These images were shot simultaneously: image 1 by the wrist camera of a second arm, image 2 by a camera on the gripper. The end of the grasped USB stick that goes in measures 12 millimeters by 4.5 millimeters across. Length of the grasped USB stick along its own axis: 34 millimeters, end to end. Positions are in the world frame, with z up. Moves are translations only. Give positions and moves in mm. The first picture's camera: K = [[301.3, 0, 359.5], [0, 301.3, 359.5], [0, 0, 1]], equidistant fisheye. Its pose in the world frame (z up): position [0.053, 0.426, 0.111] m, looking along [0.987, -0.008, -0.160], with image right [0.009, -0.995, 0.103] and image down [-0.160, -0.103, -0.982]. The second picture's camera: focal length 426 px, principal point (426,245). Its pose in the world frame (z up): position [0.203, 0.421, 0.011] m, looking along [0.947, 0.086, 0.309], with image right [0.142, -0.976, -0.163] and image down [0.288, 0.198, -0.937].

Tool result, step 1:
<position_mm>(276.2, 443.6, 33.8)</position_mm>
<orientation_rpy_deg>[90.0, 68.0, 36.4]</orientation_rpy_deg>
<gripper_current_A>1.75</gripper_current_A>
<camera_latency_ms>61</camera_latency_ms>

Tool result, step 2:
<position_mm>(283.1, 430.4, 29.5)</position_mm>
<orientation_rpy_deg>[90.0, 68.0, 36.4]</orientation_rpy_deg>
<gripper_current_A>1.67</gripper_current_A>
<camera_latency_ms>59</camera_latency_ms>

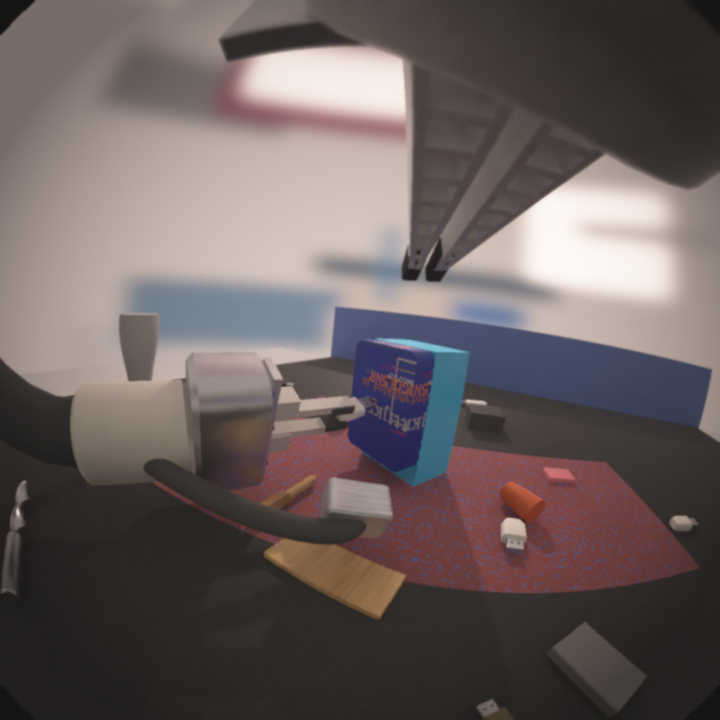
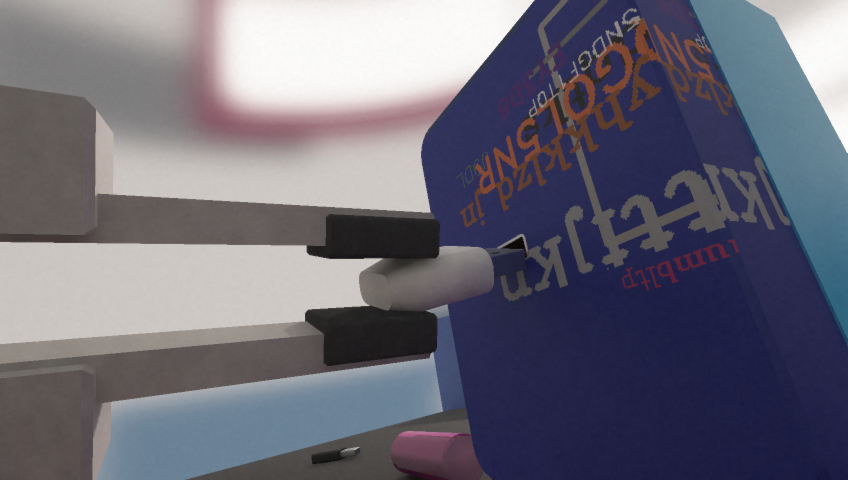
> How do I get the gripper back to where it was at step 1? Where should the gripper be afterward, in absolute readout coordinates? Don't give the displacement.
(276.2, 443.6, 33.8)
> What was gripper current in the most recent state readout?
1.67 A
